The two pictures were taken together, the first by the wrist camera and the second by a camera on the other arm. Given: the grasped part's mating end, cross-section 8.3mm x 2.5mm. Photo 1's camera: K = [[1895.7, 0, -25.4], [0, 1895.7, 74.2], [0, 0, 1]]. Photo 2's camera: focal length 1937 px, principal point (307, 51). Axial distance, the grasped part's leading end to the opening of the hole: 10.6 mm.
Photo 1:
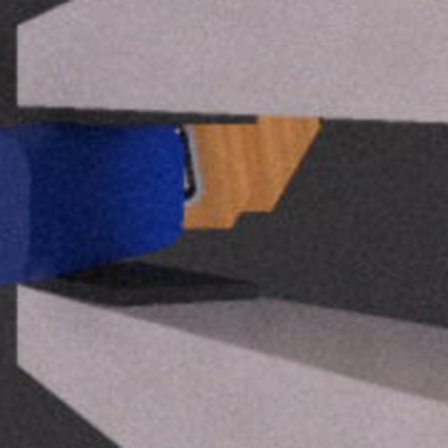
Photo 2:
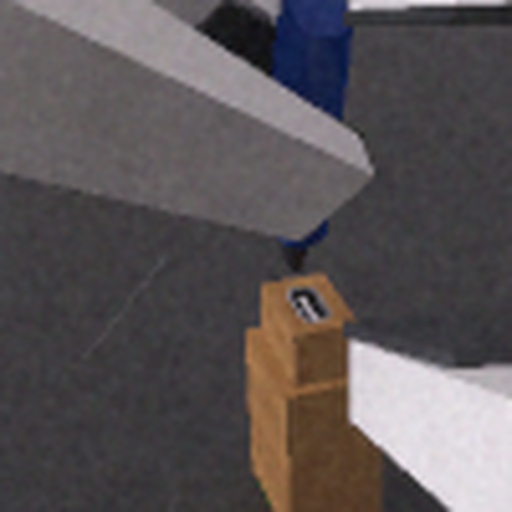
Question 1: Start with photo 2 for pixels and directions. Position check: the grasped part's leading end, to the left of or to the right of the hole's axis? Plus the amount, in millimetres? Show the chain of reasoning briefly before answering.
Leading end at (289, 248), hole at (308, 303)
Gap along the axis ≈ 10.6 mm
Pushed straight in, it lands at (292, 317)
Its miss has a component of 16.4 px left
Scale that way ≈ 7.25 px/mm
Offset = 16.4 / 7.25 = 2.3 mm
Answer: Left, 2.3 mm
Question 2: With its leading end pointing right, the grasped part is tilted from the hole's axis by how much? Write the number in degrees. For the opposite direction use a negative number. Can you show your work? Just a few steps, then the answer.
Leading end at (289, 248)
30 mm back along its center line: (307, 89)
If it were straight, that would be at (280, 42)
The difference has a component of 25.0 px right
At about 7.88 px/mm, that's 25.0 / 7.88 = 3.2 mm
Its back end leans asin(3.2 / 30) = 6° that way, so its leading end points left
Answer: -6
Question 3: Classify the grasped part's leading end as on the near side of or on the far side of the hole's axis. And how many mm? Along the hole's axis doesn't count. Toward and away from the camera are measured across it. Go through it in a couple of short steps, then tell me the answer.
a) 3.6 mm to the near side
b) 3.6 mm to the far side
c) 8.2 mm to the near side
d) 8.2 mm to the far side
Photo 2: leading end at (289, 248), hole at (308, 303)
Photo 1: leading end at (173, 179), hole at (177, 162)
Let g be the gap along the axis, d the offset away from photo 2's camera, and s the offset to the right in photo 2
s ≈ -2.3 mm
In photo 2 it looks 7.5 mm out along the axis: 0.87 g + 0.5 d = 7.5
In photo 1 it looks 1.7 mm out along the axis: 0.5 g + 0.79 d + 0.35 s = 1.7
Solving: g = 10.7 mm, d = -3.6 mm
Answer: a
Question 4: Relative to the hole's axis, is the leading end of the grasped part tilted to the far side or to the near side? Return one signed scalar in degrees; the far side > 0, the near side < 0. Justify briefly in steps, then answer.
If it were straight, the grasped part would be seen about 62° from end-on
It's seen about 41° from end-on
Its back end leans 62 - 41 = 21° to the near side, so its leading end points to the far side
Answer: 21
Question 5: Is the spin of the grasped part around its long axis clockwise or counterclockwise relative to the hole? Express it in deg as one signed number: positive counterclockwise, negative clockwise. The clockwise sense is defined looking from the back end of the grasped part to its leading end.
-2
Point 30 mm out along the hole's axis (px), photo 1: (83, 294)
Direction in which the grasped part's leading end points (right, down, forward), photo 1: [0.42, 0.00, 0.91]
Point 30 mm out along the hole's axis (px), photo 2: (300, 106)
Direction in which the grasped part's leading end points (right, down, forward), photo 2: [-0.08, 0.73, 0.68]
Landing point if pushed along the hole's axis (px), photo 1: (203, 137)
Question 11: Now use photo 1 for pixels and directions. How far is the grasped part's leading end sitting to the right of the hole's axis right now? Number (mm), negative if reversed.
2.6
